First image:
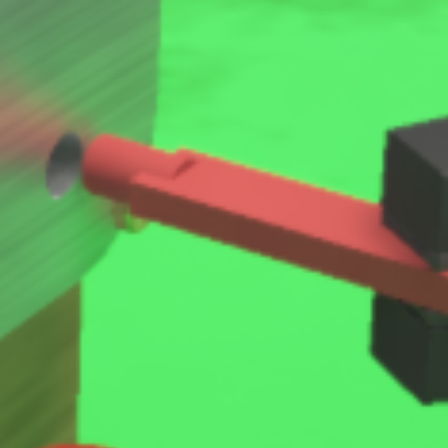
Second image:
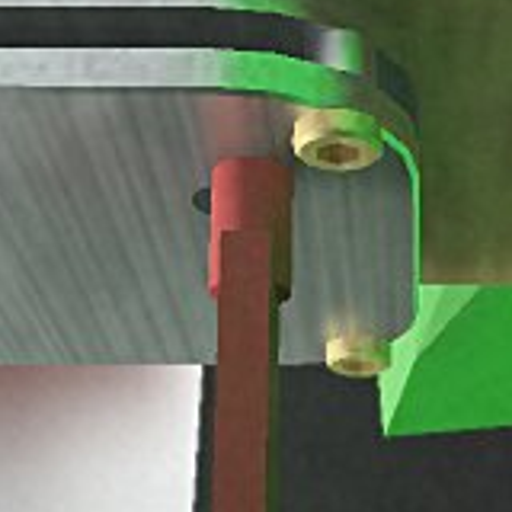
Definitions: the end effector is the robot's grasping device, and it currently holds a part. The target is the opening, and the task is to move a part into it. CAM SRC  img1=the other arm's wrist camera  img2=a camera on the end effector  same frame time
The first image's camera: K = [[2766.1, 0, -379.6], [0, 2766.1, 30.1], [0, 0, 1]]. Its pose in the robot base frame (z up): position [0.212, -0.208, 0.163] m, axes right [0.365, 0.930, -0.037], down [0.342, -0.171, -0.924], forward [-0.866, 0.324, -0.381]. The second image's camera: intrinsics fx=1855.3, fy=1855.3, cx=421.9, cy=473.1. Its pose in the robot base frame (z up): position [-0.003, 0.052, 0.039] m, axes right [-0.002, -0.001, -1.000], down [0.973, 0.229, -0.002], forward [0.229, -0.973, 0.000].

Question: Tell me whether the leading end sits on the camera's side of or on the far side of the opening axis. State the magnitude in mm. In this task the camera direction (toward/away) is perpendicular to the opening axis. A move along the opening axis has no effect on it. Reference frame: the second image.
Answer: 5.9 mm to the camera's side
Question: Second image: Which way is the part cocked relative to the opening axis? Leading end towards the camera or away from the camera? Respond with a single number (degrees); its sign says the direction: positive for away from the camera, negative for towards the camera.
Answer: -2
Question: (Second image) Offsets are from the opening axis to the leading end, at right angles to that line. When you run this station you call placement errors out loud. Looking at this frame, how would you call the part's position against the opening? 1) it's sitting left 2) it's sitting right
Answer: 2
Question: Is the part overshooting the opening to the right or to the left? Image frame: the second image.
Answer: right
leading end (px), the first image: (97,163)
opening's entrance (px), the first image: (64,165)
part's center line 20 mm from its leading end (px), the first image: (288,220)
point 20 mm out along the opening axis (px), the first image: (260,220)
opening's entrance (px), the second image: (234,202)
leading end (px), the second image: (253,172)
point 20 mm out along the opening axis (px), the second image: (225,457)
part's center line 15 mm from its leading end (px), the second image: (248,371)
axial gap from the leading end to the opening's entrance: 0.2 mm
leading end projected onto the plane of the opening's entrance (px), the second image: (253,169)
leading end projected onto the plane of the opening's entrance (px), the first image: (95,162)
